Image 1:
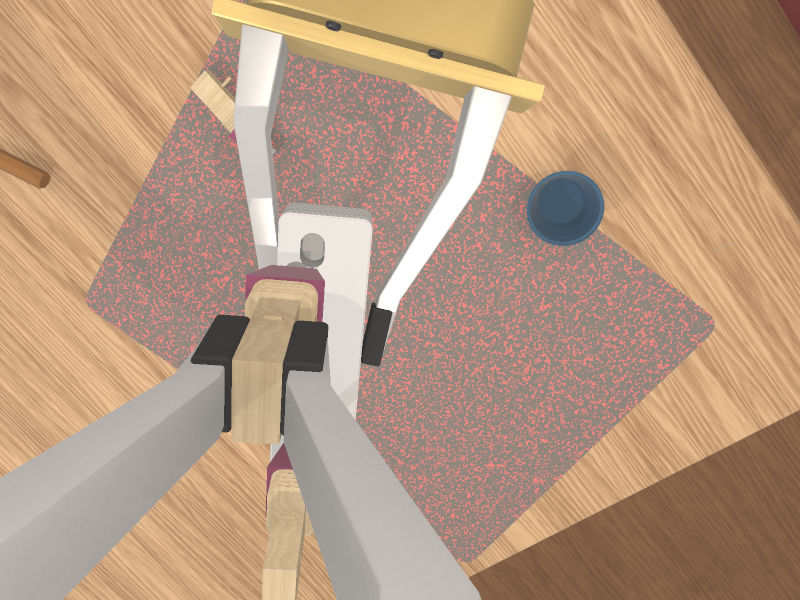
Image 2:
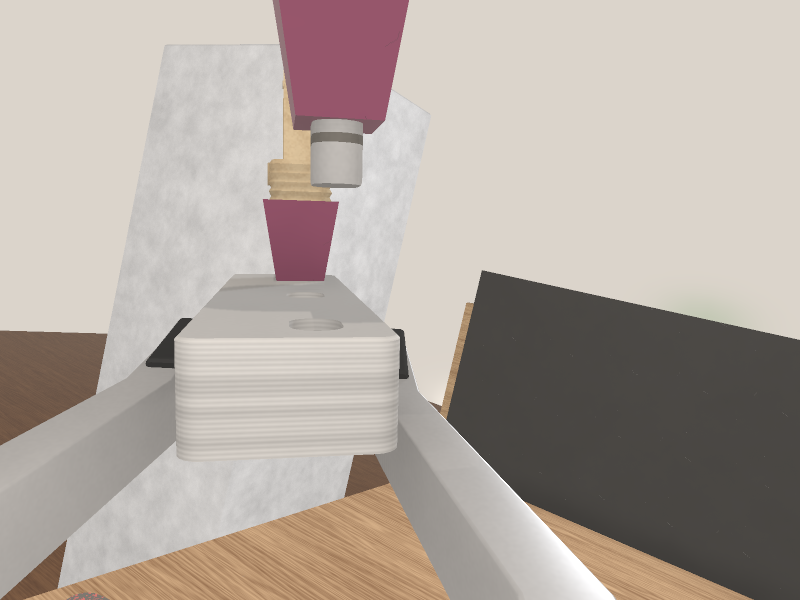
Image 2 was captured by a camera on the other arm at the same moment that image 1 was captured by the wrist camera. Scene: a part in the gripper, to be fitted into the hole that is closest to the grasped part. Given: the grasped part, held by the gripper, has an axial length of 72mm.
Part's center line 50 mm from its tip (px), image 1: [272, 352]
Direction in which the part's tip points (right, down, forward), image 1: [-0.06, -0.36, 0.93]
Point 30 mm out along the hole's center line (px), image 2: [317, 115]
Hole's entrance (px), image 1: [312, 250]
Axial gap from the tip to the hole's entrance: 20.5 mm
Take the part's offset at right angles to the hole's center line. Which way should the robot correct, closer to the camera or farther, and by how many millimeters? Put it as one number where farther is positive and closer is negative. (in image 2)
-3.4 mm
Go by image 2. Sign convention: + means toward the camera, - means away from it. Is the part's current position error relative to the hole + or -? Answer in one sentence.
The error is -.
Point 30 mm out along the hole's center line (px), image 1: [304, 280]
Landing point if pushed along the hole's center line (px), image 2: [334, 320]
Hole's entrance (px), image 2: [315, 324]
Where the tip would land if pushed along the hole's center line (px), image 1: [302, 259]
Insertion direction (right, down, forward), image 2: [-0.03, 0.99, 0.13]
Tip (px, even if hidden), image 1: [296, 279]
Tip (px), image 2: [335, 185]
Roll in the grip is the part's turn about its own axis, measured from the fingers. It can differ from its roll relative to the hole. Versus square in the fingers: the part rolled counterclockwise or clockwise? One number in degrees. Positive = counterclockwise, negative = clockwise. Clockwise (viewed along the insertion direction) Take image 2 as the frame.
0
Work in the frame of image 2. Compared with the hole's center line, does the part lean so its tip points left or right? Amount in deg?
0 degrees
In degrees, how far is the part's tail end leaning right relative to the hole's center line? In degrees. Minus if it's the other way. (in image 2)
0
